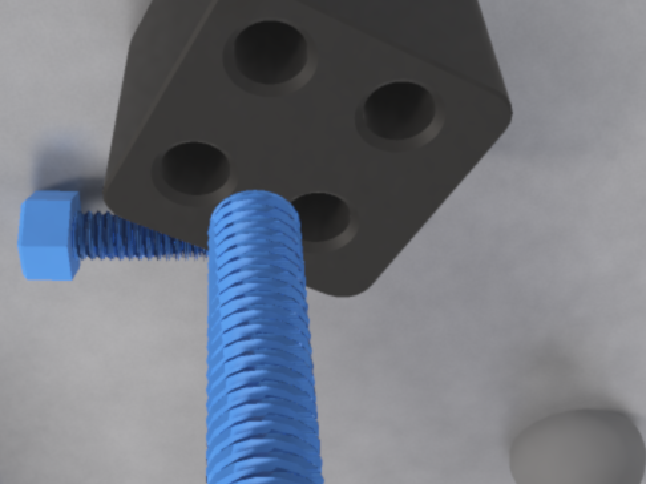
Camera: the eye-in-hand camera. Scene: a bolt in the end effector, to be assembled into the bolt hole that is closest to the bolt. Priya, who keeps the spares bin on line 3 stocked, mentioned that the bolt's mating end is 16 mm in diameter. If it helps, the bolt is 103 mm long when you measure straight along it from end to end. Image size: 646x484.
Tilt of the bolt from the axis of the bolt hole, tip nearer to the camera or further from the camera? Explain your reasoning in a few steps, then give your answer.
If it were straight, the bolt would be seen about 43° from end-on
It's seen about 40° from end-on
Its rear end leans 43 - 40 = 3° nearer to the camera, so its tip points further from the camera
Answer: Further

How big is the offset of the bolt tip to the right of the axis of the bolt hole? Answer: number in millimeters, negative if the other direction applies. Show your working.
Tip at [254, 223], bolt hole at [270, 58]
Gap along the axis ≈ 51.5 mm
Pushed straight in, it lands at [255, 57]
Its miss has a component of 14.8 px to the left
Scale that way ≈ 4.7 px/mm
Offset = 14.8 / 4.7 = 3.1 mm
Answer: -3.1

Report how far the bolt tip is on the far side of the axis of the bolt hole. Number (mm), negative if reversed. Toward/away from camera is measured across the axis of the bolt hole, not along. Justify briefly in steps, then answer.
Tip at [254, 223], bolt hole at [270, 58]
Gap along the axis ≈ 51.5 mm
Pushed straight in, it lands at [255, 57]
Its miss has a component of 1.0 px nearer to the camera
Scale that way ≈ 3.92 px/mm
Offset = 1.0 / 3.92 = 0.3 mm
Answer: -0.3

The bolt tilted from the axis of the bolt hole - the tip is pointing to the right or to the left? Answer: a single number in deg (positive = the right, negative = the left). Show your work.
Tip at [254, 223]
50 mm back along its center line: [264, 464]
If it were straight, that would be at [252, 476]
The difference has a component of 11.8 px to the right
At about 7.43 px/mm, that's 11.8 / 7.43 = 1.6 mm
Its rear end leans asin(1.6 / 50) = 2° that way, so its tip points to the left
Answer: -2

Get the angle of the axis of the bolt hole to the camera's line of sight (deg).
34

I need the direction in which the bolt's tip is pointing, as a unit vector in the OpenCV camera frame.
[-0.06, -0.59, 0.81]
